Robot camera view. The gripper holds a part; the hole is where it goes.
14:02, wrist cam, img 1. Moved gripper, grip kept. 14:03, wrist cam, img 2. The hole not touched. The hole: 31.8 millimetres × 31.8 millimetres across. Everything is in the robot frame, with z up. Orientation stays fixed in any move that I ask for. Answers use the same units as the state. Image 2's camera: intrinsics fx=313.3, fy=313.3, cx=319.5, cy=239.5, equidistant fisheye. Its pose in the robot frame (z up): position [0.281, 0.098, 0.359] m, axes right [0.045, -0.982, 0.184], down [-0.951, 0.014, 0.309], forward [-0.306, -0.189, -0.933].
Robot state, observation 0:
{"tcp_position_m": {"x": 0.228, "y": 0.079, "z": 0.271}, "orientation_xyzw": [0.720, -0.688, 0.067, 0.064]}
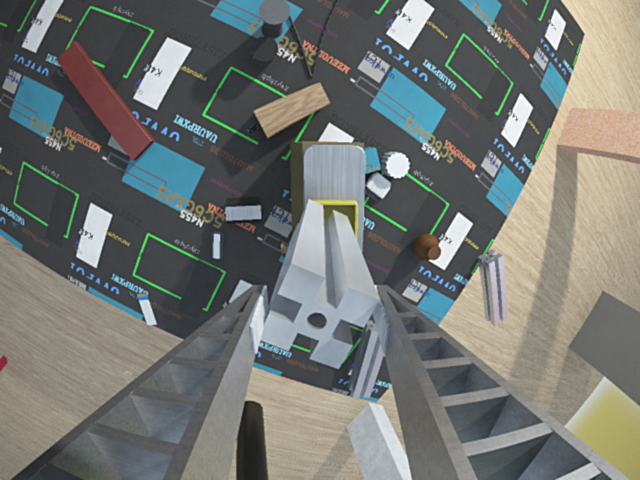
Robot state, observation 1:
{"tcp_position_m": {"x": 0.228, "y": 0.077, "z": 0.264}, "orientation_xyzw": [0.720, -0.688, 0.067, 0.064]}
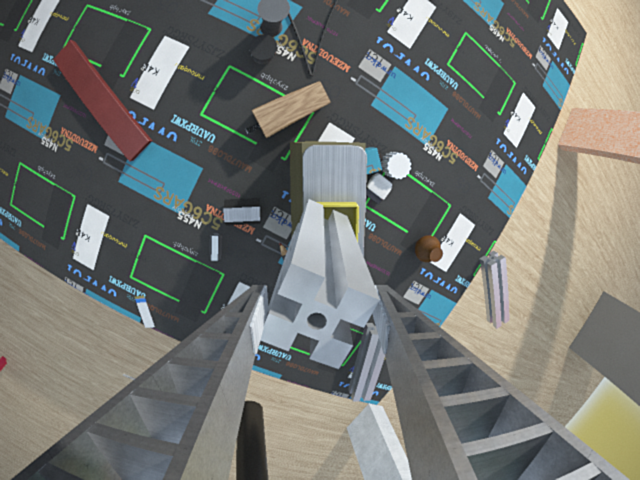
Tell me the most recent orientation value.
[0.720, -0.688, 0.067, 0.064]

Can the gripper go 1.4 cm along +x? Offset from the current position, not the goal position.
{"x": 0.014, "y": 0.000, "z": 0.000}
